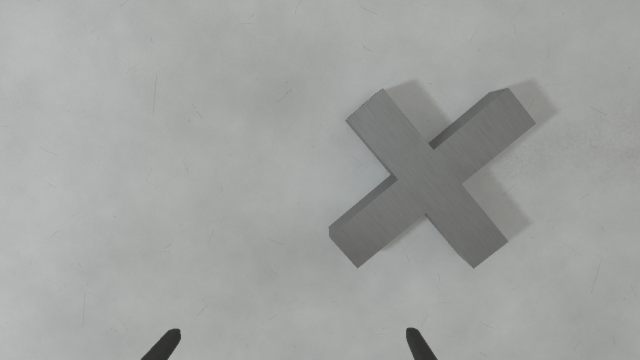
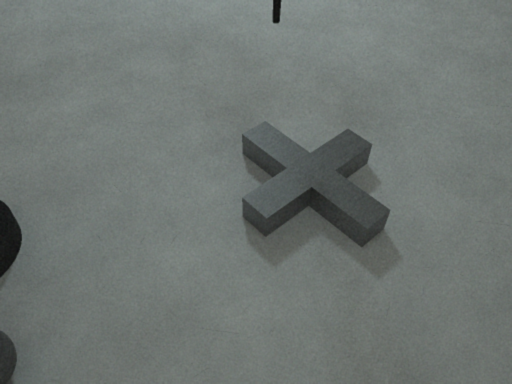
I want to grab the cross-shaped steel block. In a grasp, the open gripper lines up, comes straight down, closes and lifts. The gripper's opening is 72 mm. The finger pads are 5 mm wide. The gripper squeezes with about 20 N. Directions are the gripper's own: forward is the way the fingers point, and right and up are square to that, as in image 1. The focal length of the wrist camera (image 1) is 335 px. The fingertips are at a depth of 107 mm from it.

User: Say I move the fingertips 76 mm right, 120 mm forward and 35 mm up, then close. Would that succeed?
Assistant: Yes

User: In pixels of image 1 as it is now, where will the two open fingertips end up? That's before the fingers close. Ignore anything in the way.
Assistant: (369, 176) and (479, 175)

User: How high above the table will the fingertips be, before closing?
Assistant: 13 mm

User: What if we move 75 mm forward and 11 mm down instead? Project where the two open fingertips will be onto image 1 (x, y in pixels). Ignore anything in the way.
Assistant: (239, 269) and (371, 268)

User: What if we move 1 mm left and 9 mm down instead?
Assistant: (181, 359) and (403, 359)

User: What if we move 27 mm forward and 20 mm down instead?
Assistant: (212, 338) and (388, 337)

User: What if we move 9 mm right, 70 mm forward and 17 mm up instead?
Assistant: (252, 222) and (390, 221)

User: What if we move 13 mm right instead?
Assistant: (222, 334) and (448, 333)

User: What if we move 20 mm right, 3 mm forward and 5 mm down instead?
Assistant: (247, 344) and (465, 343)
